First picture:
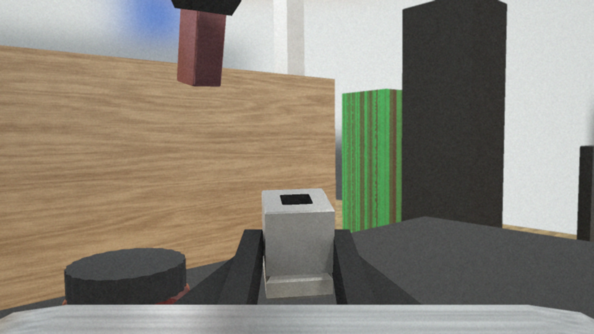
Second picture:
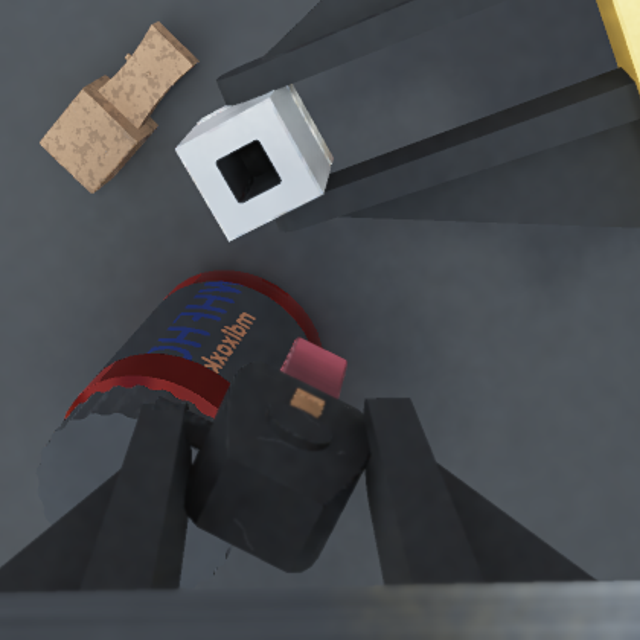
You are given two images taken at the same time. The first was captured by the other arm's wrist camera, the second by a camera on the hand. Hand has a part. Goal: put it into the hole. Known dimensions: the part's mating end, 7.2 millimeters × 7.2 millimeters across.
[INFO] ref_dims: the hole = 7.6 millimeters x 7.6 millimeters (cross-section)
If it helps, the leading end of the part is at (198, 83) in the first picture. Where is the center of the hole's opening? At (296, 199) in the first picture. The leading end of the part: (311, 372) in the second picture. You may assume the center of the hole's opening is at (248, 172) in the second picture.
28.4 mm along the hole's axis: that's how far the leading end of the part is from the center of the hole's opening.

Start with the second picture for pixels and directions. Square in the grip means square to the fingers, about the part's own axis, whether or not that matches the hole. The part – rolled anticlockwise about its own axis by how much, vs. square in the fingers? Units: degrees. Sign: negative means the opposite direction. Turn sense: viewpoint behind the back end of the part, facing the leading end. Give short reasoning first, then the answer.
Across its leading end, its midline runs from (285, 359) to (337, 385)
Square in the fingers, that would run from (283, 371) to (339, 373)
So it's rolled about 26° clockwise
Answer: -26

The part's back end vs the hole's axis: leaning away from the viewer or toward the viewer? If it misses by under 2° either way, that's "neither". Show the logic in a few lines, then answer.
Leading end at (311, 372)
30 mm back along its center line: (277, 464)
If it were straight, that would be at (285, 500)
The difference has a component of 29.3 px toward the viewer
At about 8.74 px/mm, that's 29.3 / 8.74 = 3.4 mm
Its back end leans asin(3.4 / 30) = 7° that way, so its leading end points away from the viewer
Answer: Toward

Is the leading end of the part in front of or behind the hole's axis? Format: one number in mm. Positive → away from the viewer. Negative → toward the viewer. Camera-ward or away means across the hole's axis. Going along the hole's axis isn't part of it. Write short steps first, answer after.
The second picture: leading end at (311, 372), hole at (248, 172)
The first picture: leading end at (198, 83), hole at (296, 199)
Let g be the gap along the axis, d the offset away from the second picture's camera, and s the offset to the right in the second picture
s ≈ 17.0 mm
In the second picture it looks 18.2 mm out along the axis: 0.29 g + 0.94 d - 0.18 s = 18.2
In the first picture it looks 25.4 mm out along the axis: 0.94 g + 0.22 d - 0.26 s = 25.4
Solving: g = 28.5 mm, d = 13.8 mm
Answer: 13.8
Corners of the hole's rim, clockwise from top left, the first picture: (279, 194), (308, 193), (313, 203), (282, 205)
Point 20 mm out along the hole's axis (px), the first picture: (296, 118)
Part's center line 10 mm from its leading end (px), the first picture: (201, 37)
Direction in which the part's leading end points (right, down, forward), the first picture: [-0.13, 0.95, 0.29]
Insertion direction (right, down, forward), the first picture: [0.00, 0.96, 0.27]
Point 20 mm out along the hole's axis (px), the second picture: (226, 210)
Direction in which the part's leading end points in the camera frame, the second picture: [0.17, -0.18, 0.97]
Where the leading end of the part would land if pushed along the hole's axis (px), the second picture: (327, 292)
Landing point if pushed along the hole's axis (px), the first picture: (205, 204)

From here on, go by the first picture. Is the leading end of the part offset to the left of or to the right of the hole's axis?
Left

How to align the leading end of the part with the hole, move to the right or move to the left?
Right
